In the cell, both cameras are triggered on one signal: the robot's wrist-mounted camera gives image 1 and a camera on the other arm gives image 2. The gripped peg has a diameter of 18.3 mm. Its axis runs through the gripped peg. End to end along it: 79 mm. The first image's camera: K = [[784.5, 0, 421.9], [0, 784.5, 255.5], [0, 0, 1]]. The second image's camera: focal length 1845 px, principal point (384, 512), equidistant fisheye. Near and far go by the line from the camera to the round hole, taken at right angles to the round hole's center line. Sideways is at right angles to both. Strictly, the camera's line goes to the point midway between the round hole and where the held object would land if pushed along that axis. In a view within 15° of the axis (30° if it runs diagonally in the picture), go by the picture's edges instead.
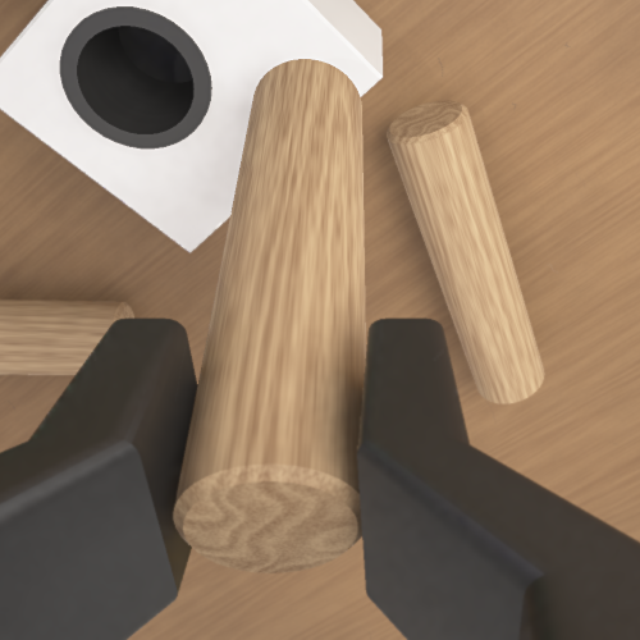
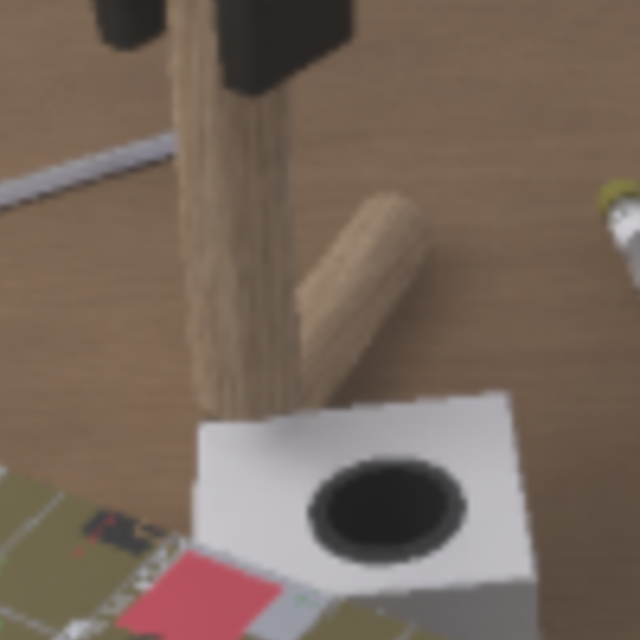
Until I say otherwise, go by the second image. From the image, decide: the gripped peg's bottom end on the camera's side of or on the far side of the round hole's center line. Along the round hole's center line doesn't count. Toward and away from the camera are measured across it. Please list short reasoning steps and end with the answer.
The second image: leading end at (248, 398), round hole at (386, 506)
The first image: leading end at (308, 105), round hole at (136, 82)
Let g be the gap along the axis, d the offset away from the second image's camera, and s the offset to the right in the second image
s ≈ -20.0 mm
In the second image it looks 21.1 mm out along the axis: 0.76 g + 0.64 d + 0.03 s = 21.1
In the first image it looks 24.1 mm across the axis (right is positive): 1.0 d - 0.04 s = 24.1
Solving: g = 8.9 mm, d = 23.3 mm
=> far side
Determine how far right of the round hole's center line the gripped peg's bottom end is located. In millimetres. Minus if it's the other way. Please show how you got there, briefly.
Leading end at (248, 398), round hole at (386, 506)
Gap along the axis ≈ 8.6 mm
Pushed straight in, it lands at (255, 438)
Its miss has a component of 119.4 px left
Scale that way ≈ 5.97 px/mm
Offset = 119.4 / 5.97 = 20.0 mm
=> -20.0
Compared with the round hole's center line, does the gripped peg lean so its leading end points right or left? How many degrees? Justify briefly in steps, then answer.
Leading end at (248, 398)
50 mm back along its center line: (232, 123)
If it were straight, that would be at (205, 141)
The difference has a component of 29.1 px right
At about 6.43 px/mm, that's 29.1 / 6.43 = 4.5 mm
Its rear end leans asin(4.5 / 50) = 5° that way, so its leading end points left
=> 5° left
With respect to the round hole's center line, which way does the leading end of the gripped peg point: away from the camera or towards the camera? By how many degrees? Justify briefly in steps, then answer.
Leading end at (248, 398)
50 mm back along its center line: (232, 123)
If it were straight, that would be at (205, 141)
The difference has a component of 15.7 px away from the camera
At about 3.0 px/mm, that's 15.7 / 3.0 = 5.2 mm
Its rear end leans asin(5.2 / 50) = 6° that way, so its leading end points towards the camera
=> 6° towards
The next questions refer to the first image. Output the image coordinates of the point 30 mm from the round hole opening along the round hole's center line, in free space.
(83, 156)
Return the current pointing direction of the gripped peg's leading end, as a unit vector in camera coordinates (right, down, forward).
[-0.07, -0.65, 0.76]
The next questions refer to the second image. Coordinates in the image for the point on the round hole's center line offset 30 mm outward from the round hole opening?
(368, 357)
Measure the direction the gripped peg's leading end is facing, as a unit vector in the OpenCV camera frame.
[0.01, 0.83, 0.56]
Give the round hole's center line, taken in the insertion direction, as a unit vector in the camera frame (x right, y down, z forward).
[0.09, 0.76, 0.65]
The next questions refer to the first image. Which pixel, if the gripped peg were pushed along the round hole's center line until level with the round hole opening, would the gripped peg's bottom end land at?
(311, 87)
